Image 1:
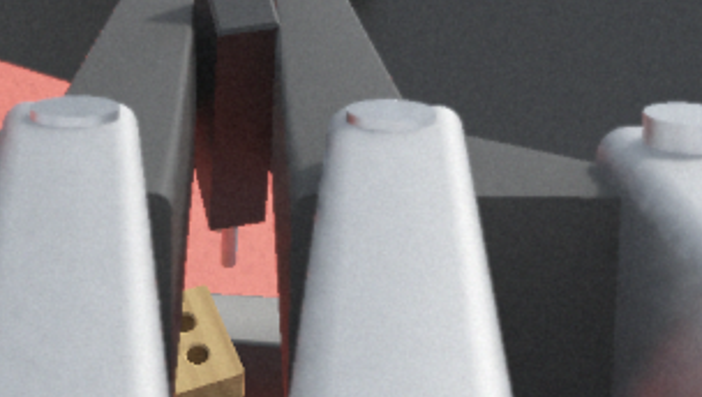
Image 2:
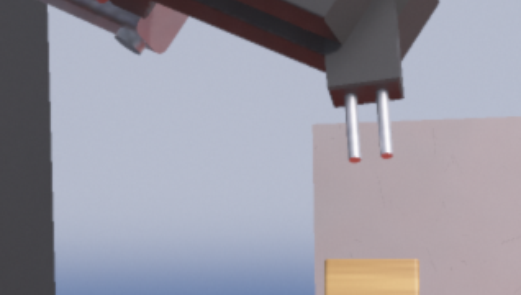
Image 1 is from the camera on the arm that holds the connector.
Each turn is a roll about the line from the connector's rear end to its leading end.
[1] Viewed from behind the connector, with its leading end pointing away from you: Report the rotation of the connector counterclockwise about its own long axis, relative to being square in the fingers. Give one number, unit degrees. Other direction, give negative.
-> 12

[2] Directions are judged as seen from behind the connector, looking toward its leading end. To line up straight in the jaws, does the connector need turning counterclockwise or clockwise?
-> Clockwise

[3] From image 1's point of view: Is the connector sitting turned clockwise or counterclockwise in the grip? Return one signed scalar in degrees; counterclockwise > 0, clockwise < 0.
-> 12
